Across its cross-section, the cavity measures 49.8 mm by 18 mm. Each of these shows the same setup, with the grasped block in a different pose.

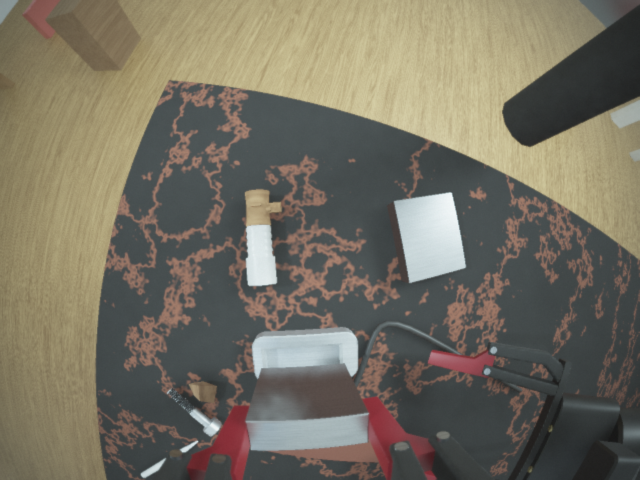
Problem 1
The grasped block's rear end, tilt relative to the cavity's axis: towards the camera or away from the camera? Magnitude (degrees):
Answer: 0°

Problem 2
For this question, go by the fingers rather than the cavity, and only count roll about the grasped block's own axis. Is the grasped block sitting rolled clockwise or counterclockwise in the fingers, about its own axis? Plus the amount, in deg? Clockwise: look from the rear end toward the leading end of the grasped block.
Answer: 0°

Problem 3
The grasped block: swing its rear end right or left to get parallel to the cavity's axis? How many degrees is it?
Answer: 0°

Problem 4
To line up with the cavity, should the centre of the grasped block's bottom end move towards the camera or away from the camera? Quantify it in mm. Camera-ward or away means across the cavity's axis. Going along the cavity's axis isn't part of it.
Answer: 0 mm
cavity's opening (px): [302, 361]
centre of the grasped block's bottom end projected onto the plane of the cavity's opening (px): [302, 361]
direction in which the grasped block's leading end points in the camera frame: [-0.08, 0.06, 0.99]

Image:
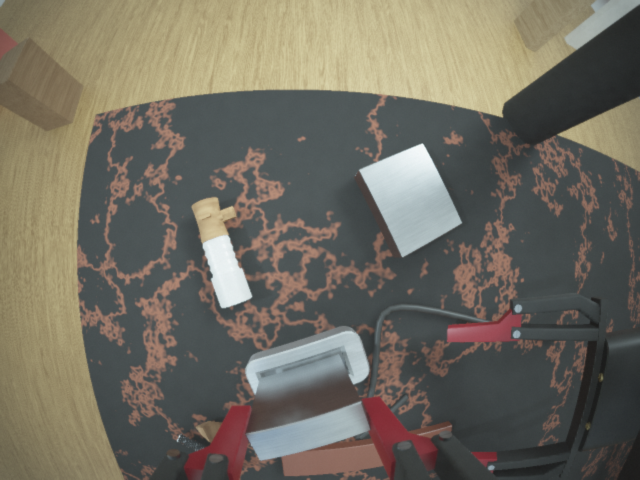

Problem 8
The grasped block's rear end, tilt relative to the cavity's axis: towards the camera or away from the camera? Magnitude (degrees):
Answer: 0°

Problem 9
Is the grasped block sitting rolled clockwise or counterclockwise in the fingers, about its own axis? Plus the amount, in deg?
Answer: counterclockwise, 15°

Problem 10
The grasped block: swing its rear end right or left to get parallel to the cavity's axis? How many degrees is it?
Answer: 0°

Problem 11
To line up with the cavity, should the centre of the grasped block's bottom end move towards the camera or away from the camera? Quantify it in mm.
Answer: 0 mm
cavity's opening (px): [305, 376]
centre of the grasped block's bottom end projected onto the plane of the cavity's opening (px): [303, 376]
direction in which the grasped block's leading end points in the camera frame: [-0.09, 0.06, 0.99]

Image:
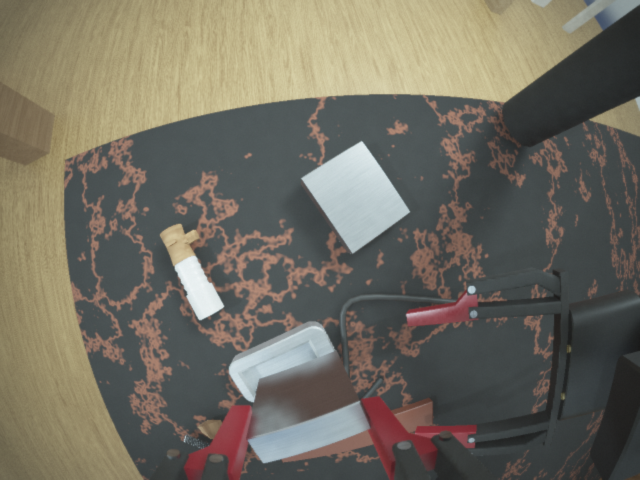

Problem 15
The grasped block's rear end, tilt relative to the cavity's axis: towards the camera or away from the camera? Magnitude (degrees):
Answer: 0°

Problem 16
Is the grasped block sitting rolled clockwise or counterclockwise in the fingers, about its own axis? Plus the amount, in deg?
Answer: counterclockwise, 19°

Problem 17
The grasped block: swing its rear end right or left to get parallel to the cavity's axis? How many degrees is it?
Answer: 0°

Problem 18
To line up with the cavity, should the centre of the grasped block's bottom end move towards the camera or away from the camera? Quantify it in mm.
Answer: away, 7 mm
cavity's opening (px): [280, 370]
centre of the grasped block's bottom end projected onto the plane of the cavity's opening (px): [301, 361]
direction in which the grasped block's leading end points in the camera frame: [-0.10, 0.03, 0.99]

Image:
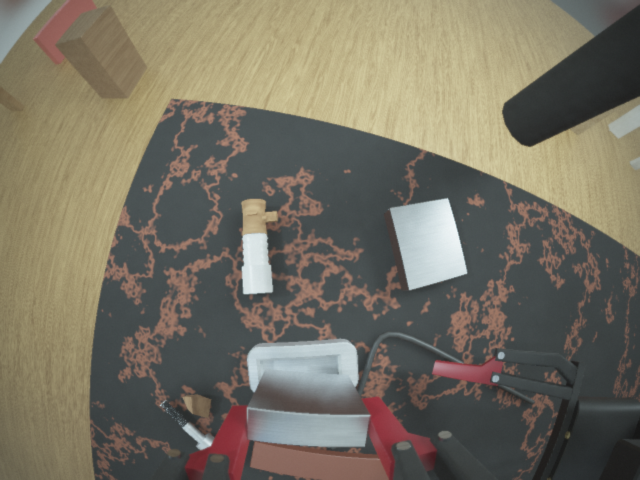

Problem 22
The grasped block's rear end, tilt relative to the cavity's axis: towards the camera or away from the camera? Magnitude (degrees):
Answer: 0°

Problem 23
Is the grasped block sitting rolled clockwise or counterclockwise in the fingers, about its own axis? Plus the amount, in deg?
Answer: clockwise, 8°

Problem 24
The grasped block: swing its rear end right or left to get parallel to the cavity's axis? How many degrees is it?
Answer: 0°

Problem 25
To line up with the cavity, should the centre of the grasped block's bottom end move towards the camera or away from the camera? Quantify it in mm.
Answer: towards, 2 mm
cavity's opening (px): [299, 373]
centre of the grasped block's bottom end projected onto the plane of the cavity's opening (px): [305, 375]
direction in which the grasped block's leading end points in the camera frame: [-0.06, 0.17, 0.98]

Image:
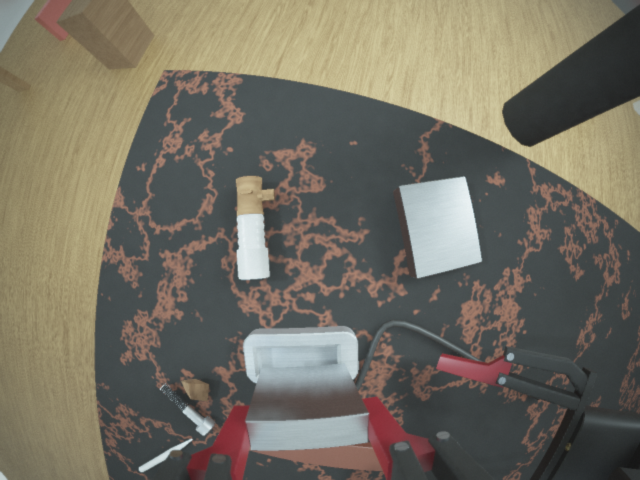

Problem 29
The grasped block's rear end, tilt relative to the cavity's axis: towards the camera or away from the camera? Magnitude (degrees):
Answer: towards, 2°

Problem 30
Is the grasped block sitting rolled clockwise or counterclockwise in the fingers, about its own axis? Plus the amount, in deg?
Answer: 0°

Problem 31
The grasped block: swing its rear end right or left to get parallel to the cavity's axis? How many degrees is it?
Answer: left, 4°

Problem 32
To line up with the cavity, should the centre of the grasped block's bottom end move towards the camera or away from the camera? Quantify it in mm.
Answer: towards, 4 mm
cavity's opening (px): [297, 362]
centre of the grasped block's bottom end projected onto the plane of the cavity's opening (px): [305, 369]
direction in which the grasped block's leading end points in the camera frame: [-0.08, 0.06, 0.99]

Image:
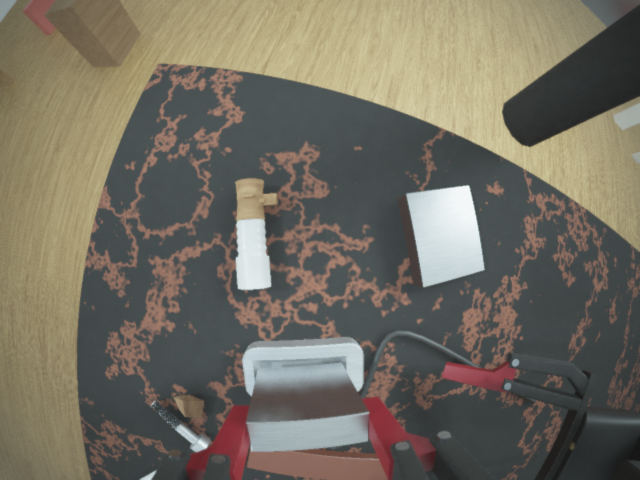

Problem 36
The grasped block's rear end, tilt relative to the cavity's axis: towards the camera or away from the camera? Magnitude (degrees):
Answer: 0°

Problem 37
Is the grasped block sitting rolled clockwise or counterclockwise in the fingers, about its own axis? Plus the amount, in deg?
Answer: 0°

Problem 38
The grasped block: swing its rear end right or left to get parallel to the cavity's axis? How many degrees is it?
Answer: left, 2°

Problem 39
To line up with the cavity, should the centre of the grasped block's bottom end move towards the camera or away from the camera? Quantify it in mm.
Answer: 0 mm
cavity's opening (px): [300, 376]
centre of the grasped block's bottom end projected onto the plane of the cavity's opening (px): [300, 376]
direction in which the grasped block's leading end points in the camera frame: [-0.12, 0.06, 0.99]

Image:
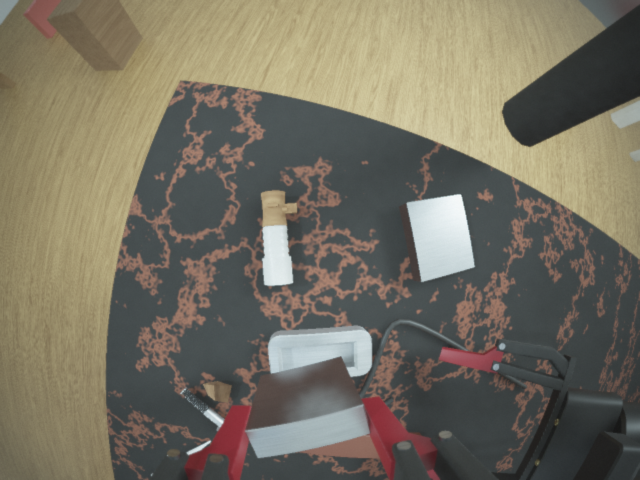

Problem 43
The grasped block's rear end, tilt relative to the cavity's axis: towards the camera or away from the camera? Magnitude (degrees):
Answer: 0°

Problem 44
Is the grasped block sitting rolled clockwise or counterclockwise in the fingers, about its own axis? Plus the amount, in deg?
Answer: counterclockwise, 12°

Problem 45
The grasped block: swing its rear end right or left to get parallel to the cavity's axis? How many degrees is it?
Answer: 0°

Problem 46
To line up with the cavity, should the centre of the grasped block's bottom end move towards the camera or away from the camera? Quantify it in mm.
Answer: away, 1 mm
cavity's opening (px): [318, 359]
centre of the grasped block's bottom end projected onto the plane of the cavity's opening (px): [302, 359]
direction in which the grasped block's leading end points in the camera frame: [-0.08, 0.06, 0.99]

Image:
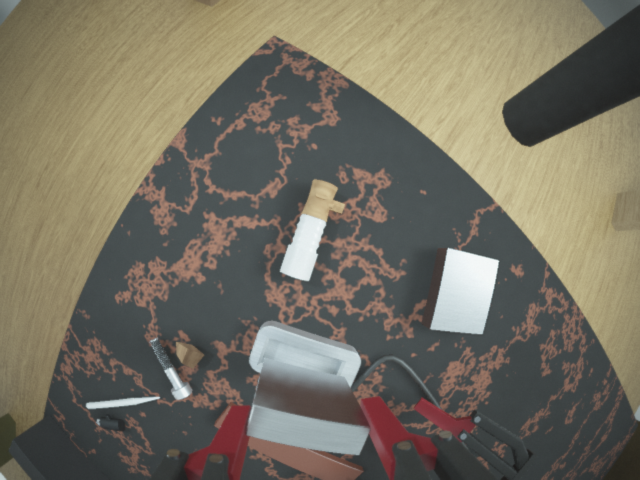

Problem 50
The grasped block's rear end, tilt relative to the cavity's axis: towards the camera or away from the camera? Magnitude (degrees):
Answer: towards, 4°

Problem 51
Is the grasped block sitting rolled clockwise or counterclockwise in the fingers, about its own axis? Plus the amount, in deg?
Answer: clockwise, 20°

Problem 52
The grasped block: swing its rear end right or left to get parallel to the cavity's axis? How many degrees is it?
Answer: left, 3°

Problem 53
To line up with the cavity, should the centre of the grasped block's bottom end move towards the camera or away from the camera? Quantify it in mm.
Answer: 0 mm
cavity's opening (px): [301, 364]
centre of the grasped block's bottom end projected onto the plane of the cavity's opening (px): [301, 364]
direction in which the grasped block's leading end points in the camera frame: [-0.11, 0.09, 0.99]
